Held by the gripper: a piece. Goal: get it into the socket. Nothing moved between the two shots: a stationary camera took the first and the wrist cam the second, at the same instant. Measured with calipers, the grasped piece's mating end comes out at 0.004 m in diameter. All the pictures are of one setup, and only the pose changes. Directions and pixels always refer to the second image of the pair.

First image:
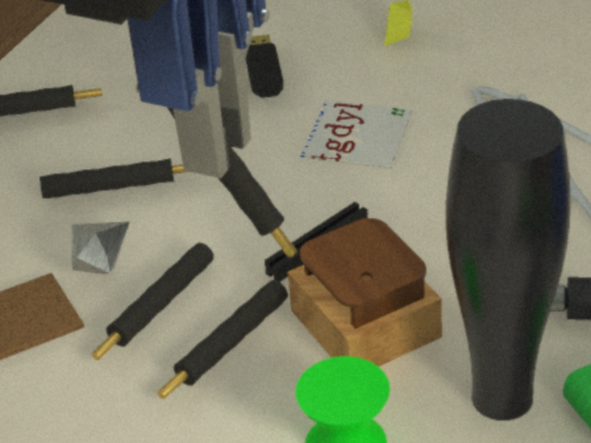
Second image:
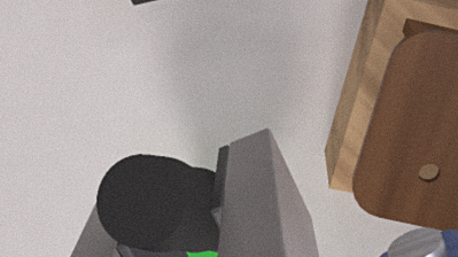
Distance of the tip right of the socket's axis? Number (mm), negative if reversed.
-31

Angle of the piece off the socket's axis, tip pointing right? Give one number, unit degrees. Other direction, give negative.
6

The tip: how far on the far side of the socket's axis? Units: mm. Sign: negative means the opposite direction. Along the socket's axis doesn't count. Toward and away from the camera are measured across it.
-11

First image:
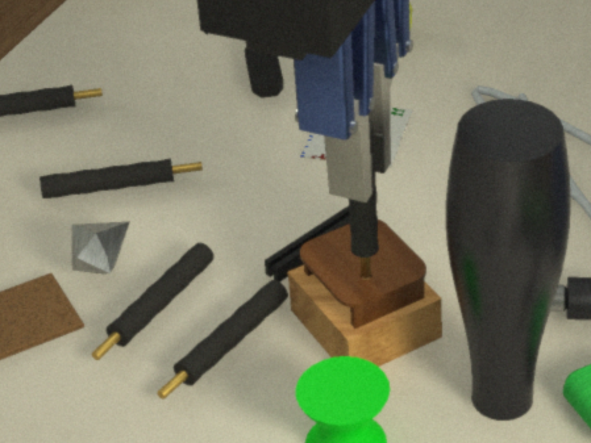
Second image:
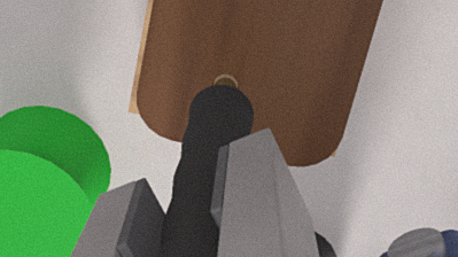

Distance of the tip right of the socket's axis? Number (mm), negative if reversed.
0

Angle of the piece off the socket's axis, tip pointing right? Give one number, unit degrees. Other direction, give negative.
0

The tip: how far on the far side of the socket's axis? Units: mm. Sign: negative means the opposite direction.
0
